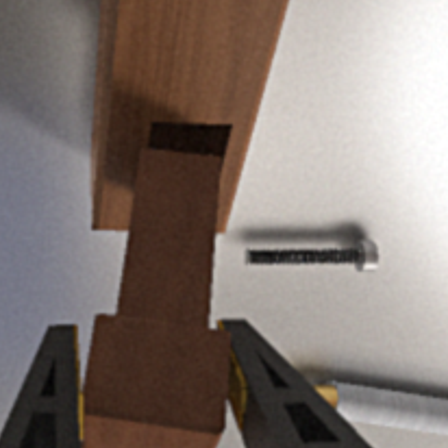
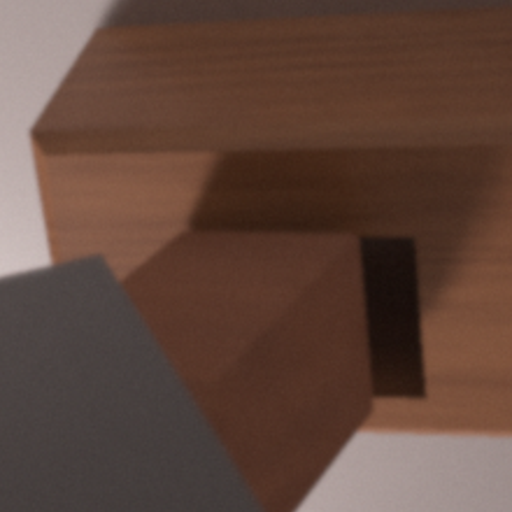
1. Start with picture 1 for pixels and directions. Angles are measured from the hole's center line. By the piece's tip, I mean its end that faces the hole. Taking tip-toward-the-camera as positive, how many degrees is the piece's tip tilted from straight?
8 degrees
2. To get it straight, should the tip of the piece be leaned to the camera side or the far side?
Lean it 8° to the far side.
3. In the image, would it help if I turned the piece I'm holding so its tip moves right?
No
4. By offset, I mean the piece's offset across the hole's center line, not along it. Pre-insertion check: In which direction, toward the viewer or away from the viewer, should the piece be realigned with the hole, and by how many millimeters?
Toward the viewer, 3.3 mm
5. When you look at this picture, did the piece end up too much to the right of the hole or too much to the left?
left
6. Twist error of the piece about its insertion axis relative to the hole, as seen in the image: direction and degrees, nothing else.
counterclockwise 2°
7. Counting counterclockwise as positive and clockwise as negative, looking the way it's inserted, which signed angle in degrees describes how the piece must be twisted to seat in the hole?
-2°
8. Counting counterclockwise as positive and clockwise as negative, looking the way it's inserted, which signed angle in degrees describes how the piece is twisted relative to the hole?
2°
